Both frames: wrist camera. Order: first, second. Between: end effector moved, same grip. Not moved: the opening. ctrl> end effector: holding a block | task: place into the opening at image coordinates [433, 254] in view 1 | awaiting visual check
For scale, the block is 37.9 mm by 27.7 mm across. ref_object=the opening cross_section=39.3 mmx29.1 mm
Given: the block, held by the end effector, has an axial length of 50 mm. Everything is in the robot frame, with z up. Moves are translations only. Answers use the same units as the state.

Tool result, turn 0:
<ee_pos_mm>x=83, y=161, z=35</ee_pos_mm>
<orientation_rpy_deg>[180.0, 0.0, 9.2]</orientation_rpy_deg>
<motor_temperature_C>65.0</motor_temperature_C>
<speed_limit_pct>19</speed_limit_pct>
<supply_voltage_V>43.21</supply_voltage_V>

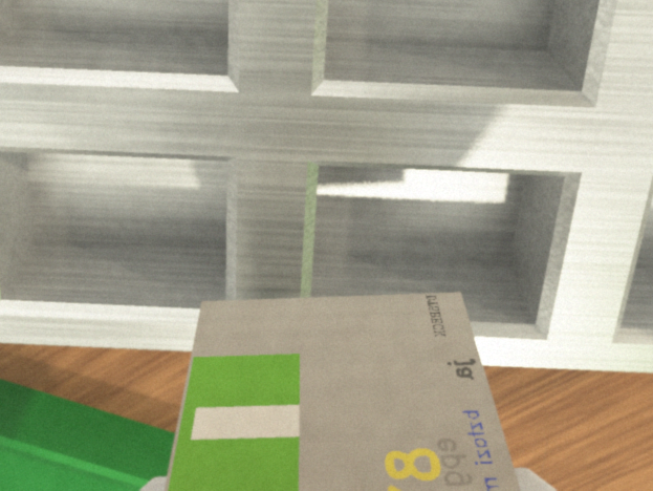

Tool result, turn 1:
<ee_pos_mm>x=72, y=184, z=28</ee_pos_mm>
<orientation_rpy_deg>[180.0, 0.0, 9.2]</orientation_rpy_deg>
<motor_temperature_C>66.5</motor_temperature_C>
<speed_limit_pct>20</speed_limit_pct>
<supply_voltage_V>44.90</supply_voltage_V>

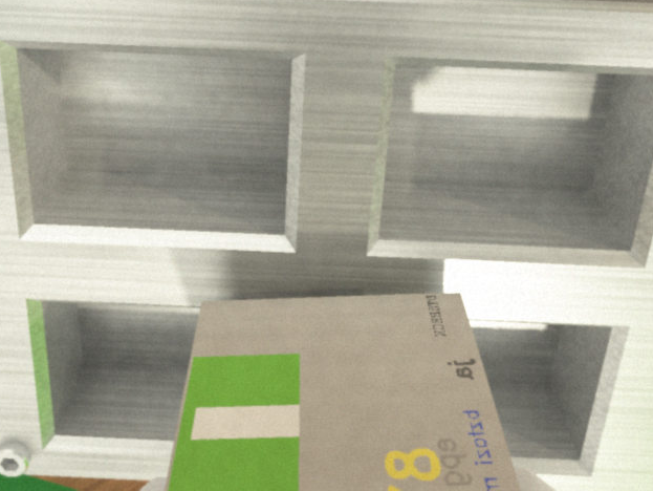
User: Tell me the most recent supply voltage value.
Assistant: 44.90 V
